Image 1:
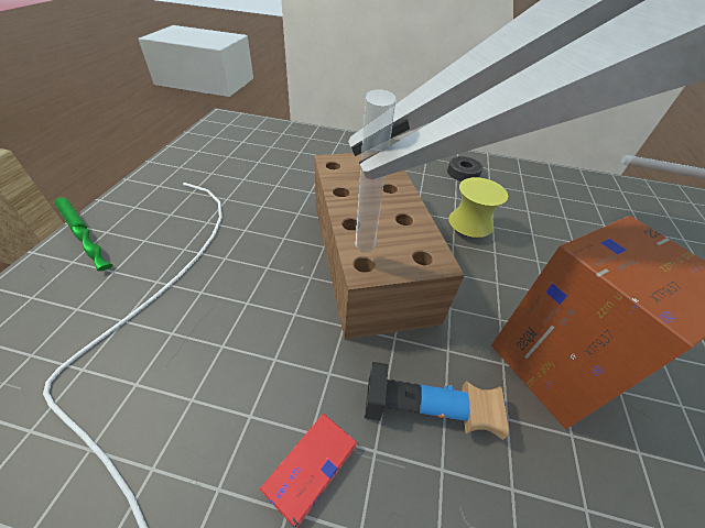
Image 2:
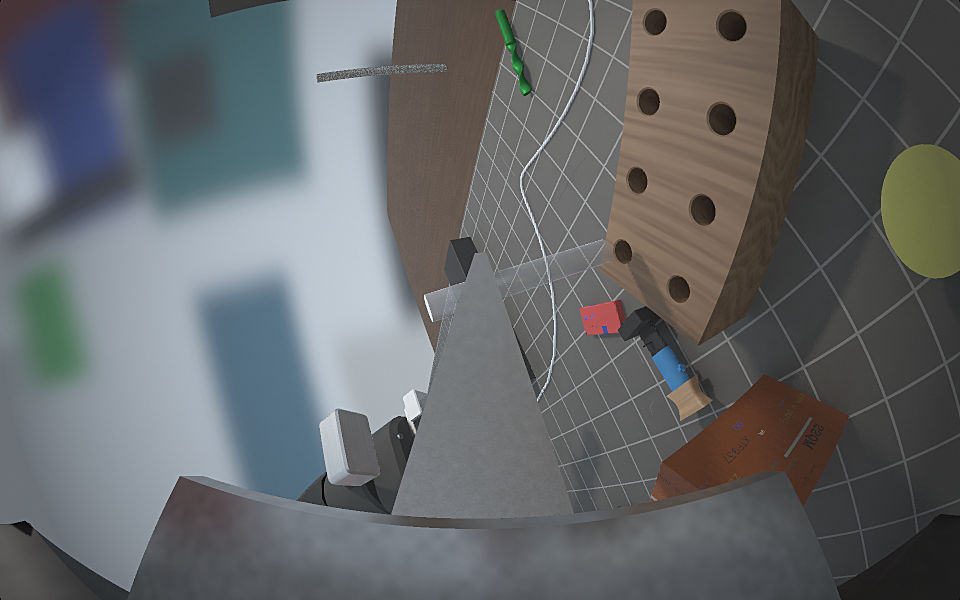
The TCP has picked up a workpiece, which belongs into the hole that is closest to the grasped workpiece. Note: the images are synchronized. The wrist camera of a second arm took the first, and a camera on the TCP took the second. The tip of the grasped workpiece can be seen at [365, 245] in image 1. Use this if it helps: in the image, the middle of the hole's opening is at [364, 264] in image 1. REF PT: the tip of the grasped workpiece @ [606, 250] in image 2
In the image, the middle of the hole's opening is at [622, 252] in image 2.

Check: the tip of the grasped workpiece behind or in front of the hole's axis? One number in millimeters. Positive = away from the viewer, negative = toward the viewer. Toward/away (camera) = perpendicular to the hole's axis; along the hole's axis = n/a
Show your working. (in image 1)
Image 1: leading end at [365, 245], hole at [364, 264]
Image 2: leading end at [606, 250], hole at [622, 252]
Let g be the gap along the axis, d the offset away from image 1's camera, and s the offset to the right in image 1
s ≈ -0.7 mm
In image 1 it looks 9.5 mm out along the axis: 0.69 g + 0.72 d = 9.5
In image 2 it looks 6.6 mm out along the axis: 0.71 g - 0.56 d - 0.43 s = 6.6
Solving: g = 11.0 mm, d = 2.7 mm
Final answer: 2.7
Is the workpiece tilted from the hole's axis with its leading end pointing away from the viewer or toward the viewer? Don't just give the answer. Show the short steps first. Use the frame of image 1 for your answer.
Leading end at [365, 245]
50 mm back along its center line: [373, 167]
If it were straight, that would be at [375, 157]
The difference has a component of 8.8 px toward the viewer
At about 1.28 px/mm, that's 8.8 / 1.28 = 6.9 mm
Its back end leans asin(6.9 / 50) = 8° that way, so its leading end points away from the viewer
Final answer: Away
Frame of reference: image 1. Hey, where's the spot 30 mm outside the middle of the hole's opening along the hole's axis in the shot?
[369, 220]
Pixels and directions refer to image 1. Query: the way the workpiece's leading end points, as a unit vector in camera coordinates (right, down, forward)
[-0.04, 0.58, 0.81]
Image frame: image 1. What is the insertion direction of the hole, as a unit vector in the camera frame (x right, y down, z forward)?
[-0.06, 0.68, 0.73]
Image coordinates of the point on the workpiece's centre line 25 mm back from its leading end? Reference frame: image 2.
[557, 266]
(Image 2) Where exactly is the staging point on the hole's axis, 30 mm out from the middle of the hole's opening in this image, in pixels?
[570, 263]
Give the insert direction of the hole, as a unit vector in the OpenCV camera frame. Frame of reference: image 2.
[0.91, -0.23, 0.35]
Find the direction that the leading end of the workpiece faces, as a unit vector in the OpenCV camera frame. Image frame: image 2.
[0.92, -0.31, 0.24]
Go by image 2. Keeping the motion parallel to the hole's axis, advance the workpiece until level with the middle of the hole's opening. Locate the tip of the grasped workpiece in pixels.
[623, 247]
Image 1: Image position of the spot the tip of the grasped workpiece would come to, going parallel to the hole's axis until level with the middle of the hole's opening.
[363, 260]
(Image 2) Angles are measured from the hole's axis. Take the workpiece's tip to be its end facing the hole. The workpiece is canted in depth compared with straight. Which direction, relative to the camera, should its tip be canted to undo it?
Away from the camera
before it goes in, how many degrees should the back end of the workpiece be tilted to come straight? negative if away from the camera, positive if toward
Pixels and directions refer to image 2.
+6°
